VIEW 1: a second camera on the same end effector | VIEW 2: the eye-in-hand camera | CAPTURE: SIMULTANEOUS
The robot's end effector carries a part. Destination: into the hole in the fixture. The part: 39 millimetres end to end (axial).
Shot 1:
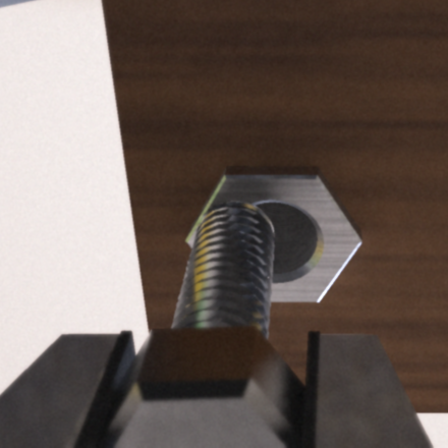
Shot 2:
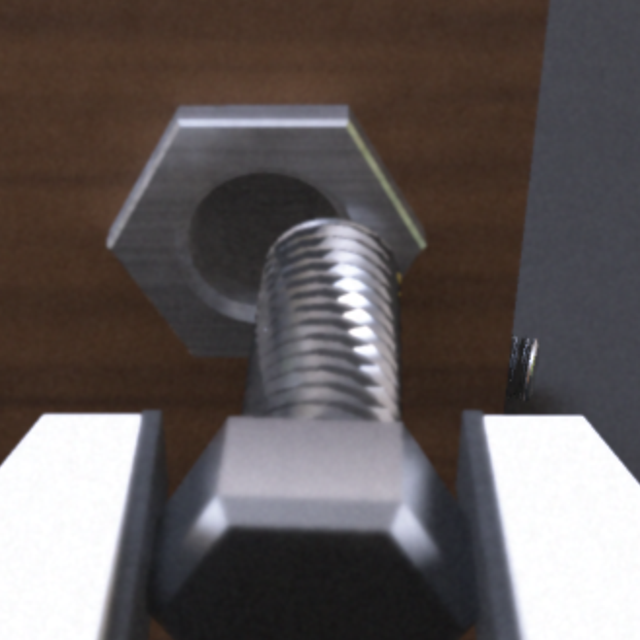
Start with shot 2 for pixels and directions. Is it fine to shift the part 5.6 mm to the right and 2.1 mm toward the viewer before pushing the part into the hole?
No. That move goes the wrong way. Tilt the part's rear end 3° to the right, pivoting on its tip. Move the part 5.6 mm to the left and 2.1 mm toward the viewer. Then guide it straight in.
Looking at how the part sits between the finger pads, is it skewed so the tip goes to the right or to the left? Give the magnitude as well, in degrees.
3° right
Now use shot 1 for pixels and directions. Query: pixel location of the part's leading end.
x=236, y=232
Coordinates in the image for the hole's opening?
x=273, y=243
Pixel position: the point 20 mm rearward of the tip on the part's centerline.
x=221, y=325
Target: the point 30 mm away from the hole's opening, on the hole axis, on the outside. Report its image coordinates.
x=250, y=404
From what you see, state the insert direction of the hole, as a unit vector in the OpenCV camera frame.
[0.00, -0.40, 0.92]
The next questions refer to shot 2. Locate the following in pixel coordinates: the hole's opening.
x=266, y=248
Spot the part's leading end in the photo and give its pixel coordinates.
x=331, y=273
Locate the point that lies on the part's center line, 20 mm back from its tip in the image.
x=321, y=424
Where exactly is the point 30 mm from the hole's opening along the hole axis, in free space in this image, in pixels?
x=252, y=487
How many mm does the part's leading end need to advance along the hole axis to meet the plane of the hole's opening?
0.4 mm
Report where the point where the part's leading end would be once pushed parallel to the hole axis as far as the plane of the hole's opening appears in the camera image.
x=331, y=270
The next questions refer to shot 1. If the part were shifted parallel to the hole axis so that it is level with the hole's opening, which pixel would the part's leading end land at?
x=236, y=230
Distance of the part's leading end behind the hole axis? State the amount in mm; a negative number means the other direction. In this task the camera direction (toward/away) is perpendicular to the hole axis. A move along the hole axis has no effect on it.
-1.1
